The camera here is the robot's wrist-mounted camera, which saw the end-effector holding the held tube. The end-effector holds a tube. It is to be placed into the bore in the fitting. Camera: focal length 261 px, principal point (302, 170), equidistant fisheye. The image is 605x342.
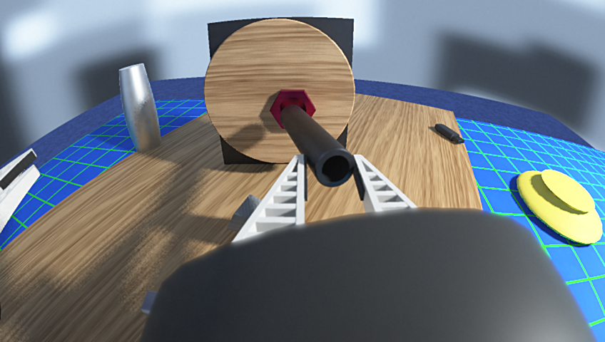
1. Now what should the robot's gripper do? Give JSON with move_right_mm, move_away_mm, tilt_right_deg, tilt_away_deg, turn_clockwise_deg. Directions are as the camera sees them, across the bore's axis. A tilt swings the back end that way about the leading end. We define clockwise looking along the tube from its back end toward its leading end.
{"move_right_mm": -0.1, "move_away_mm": -0.7, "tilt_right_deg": -13, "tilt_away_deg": 8, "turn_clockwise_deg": 0}
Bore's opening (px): (292, 110)
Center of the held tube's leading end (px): (292, 116)
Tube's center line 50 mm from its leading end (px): (312, 140)
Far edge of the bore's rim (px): (291, 123)
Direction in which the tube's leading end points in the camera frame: [-0.24, -0.43, 0.87]
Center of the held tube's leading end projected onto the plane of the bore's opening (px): (292, 111)
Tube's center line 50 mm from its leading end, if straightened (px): (288, 151)
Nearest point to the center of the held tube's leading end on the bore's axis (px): (292, 115)
